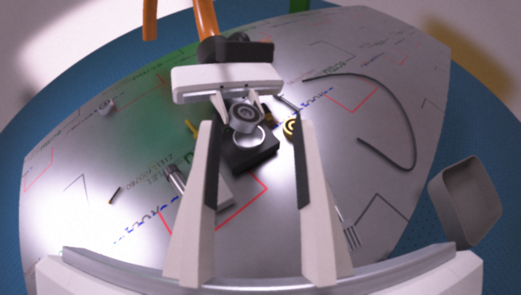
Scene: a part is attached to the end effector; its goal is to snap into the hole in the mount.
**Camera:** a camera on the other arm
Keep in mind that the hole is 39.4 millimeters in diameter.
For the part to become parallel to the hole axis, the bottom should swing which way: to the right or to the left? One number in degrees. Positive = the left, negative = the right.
-23
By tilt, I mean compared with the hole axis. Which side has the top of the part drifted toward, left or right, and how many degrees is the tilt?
Right, 23°
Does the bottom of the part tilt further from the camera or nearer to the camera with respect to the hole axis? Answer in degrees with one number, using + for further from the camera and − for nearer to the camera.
-2
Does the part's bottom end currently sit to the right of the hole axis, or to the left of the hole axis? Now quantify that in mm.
Left, 6.0 mm
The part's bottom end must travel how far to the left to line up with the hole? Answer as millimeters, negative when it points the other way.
-6.0
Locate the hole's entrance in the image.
(248, 135)
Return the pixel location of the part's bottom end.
(242, 121)
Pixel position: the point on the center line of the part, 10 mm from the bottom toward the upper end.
(245, 115)
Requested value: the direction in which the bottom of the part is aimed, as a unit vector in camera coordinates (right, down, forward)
[-0.36, 0.62, 0.69]
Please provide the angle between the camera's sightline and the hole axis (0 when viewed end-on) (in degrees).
41°
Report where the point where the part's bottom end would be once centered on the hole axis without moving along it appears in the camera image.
(247, 119)
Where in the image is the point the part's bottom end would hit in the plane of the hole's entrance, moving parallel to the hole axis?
(244, 136)
